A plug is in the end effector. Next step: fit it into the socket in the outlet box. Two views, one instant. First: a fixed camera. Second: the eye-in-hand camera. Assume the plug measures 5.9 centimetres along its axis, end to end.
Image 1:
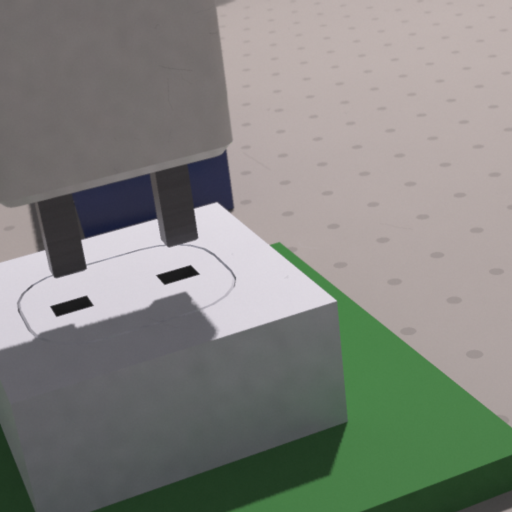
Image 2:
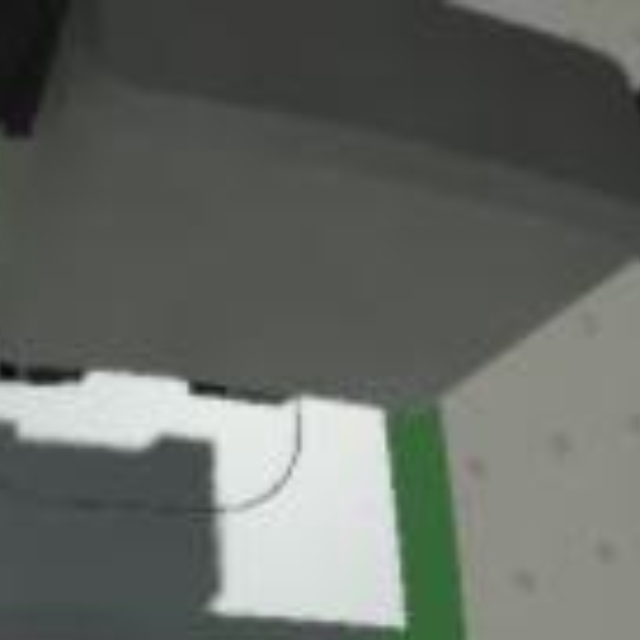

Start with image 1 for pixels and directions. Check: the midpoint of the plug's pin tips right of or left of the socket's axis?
Right

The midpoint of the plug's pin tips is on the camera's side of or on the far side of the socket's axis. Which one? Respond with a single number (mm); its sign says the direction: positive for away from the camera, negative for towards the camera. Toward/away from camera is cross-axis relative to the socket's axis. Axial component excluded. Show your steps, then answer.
Image 1: tip at (125, 256), socket at (125, 290)
Image 2: tip at (151, 376), socket at (124, 369)
Let g be the gap along the axis, d the offset away from image 1's camera, and s the offset to the right in image 1
s ≈ 1.1 mm
In image 1 it looks 6.3 mm out along the axis: 0.9 g + 0.44 d = 6.3
In image 2 it looks 1.0 mm out along the axis: 0.48 g + 0.81 d + 0.33 s = 1.0
Solving: g = 9.3 mm, d = -4.7 mm
=> -4.7

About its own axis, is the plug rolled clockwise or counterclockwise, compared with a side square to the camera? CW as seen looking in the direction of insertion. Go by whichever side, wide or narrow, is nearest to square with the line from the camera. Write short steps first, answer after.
Across its tip, its midline runs from (52, 276) to (195, 237)
Square to the camera, that would run from (50, 269) to (199, 242)
So it's rolled about 12° counterclockwise
=> Counterclockwise

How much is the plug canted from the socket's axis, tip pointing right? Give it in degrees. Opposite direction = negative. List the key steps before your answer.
Tip at (125, 256)
30 mm back along its center line: (96, 103)
If it were straight, that would be at (96, 103)
The difference has a component of 0.0 px right
At about 5.71 px/mm, that's 0.0 / 5.71 = 0.0 mm
Its tail end leans asin(0.0 / 30) = 0° that way
=> 0
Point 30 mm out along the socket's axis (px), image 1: (98, 145)
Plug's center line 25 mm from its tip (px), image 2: (232, 272)
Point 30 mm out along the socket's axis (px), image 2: (210, 247)
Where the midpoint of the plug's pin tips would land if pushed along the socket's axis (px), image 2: (127, 408)
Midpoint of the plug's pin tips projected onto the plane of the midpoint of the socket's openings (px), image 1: (133, 299)
